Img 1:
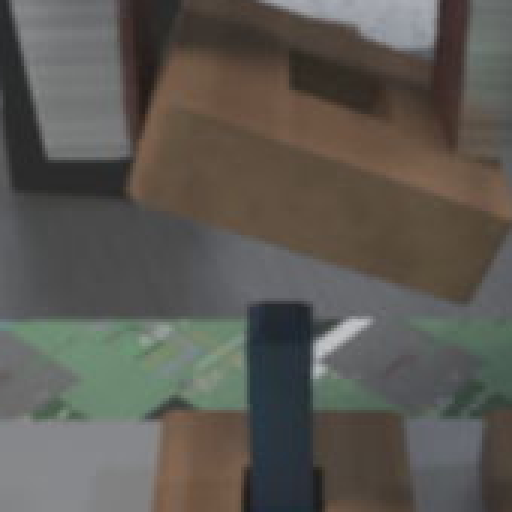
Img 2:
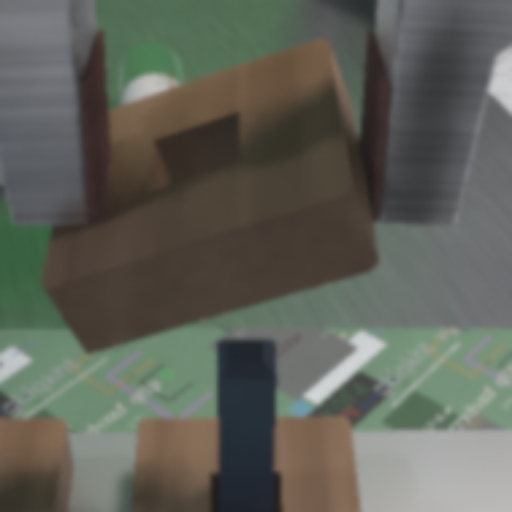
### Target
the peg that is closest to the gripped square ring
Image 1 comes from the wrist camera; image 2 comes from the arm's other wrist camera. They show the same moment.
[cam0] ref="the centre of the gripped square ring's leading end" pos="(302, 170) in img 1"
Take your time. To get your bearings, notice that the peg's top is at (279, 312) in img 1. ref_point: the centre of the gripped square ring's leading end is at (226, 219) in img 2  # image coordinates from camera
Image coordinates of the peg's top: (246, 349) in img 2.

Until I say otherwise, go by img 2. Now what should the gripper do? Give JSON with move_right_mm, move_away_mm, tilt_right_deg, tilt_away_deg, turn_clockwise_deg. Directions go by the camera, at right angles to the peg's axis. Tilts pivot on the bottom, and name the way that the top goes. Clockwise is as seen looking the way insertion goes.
{"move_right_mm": 2.5, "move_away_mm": -1.4, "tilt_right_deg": 21, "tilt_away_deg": 2, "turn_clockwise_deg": 0}
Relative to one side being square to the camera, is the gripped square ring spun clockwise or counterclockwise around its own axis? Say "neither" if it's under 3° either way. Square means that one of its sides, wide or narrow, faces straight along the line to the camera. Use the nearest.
clockwise
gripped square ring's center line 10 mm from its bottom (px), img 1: (338, 89)
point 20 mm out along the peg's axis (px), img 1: (278, 160)
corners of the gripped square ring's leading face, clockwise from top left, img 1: (161, 56), (434, 149), (472, 311), (124, 200)
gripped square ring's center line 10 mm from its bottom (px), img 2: (195, 153)
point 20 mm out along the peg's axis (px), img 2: (248, 222)
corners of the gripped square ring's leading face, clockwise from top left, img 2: (108, 182), (352, 103), (382, 270), (82, 358)
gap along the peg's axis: 20 mm
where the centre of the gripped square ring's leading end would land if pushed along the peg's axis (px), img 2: (227, 342)
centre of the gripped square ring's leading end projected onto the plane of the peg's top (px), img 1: (301, 319)
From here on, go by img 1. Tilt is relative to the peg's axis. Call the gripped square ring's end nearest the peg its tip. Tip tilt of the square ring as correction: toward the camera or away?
As correction, the tip should be tilted 2° away from the camera.
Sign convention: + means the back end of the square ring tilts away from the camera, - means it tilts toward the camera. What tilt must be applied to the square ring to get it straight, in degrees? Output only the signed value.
-2
